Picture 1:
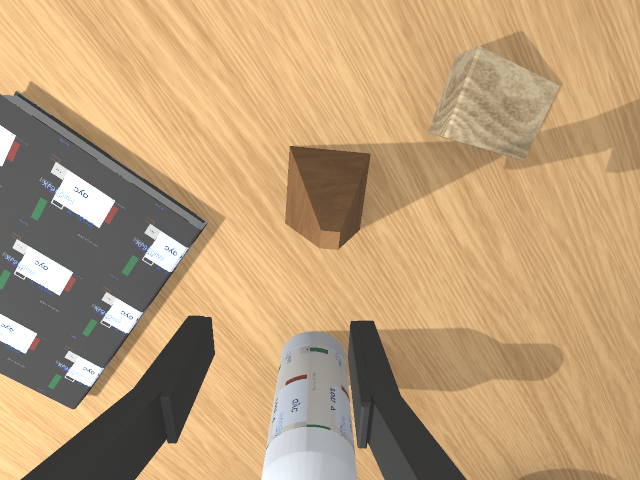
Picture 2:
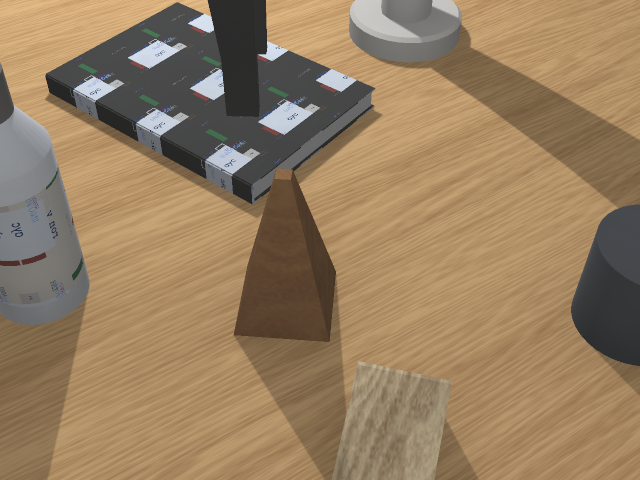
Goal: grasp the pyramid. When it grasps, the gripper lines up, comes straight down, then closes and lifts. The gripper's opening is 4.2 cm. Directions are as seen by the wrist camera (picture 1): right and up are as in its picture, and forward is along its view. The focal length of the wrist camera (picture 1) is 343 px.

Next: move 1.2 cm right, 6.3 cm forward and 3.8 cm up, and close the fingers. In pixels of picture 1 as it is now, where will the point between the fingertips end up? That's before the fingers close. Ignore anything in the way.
(319, 224)

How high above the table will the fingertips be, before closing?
6.4 cm

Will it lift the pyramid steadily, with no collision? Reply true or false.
true
